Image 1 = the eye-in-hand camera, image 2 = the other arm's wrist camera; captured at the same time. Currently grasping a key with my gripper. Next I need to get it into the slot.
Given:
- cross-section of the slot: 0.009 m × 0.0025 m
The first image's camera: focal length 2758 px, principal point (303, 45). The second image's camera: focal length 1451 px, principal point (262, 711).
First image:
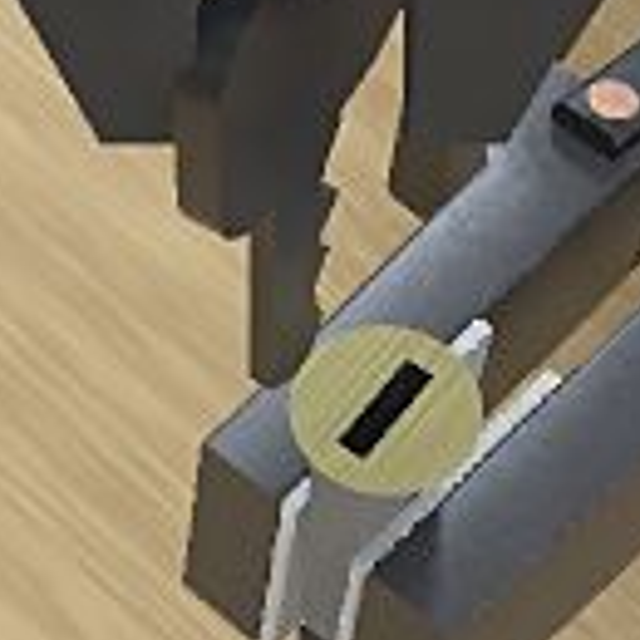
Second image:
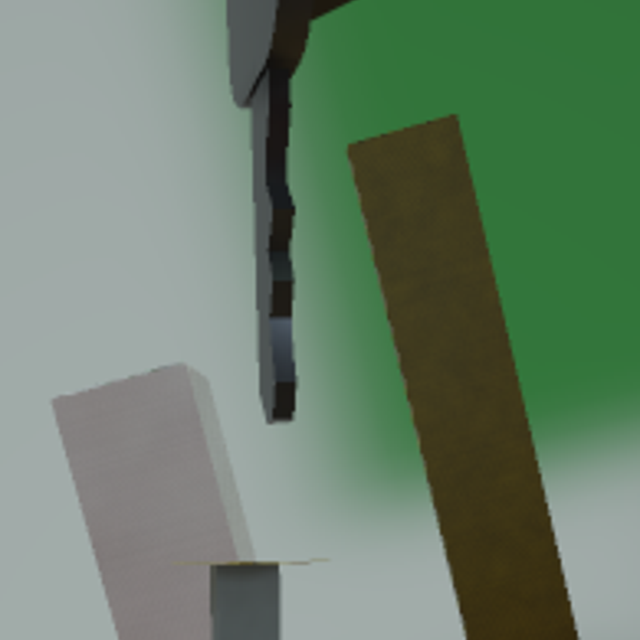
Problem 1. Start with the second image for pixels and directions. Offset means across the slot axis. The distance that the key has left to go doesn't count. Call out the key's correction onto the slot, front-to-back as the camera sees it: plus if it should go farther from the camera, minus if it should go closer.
-7.3 mm
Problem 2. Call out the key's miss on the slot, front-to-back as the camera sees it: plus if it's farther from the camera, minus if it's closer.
+7.3 mm
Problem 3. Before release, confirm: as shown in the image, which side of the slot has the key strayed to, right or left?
Right
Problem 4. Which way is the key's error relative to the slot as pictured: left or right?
Right
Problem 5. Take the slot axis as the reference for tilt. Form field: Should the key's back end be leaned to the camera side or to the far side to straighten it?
The back end should be leaned 2° to the camera side.
